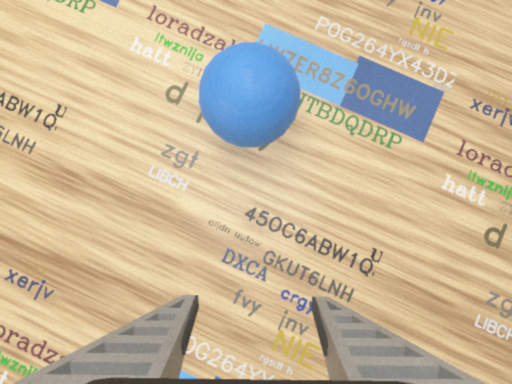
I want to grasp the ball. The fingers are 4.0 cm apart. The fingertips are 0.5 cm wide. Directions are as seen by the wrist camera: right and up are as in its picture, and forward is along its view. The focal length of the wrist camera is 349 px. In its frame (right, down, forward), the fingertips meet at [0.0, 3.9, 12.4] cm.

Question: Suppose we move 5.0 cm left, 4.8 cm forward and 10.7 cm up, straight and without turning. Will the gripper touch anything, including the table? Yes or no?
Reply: No

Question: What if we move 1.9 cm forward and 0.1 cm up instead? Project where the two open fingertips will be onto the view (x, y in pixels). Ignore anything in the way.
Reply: [206, 284] and [304, 285]

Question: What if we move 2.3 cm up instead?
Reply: [198, 235] and [311, 236]

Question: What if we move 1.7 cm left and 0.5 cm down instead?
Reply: [151, 314] and [264, 316]

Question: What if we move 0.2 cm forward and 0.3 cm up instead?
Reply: [199, 291] and [310, 293]

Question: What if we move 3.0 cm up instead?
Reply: [198, 217] and [311, 218]

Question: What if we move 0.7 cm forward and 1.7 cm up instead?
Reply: [201, 251] and [308, 252]

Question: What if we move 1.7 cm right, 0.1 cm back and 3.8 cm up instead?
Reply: [246, 195] and [360, 196]
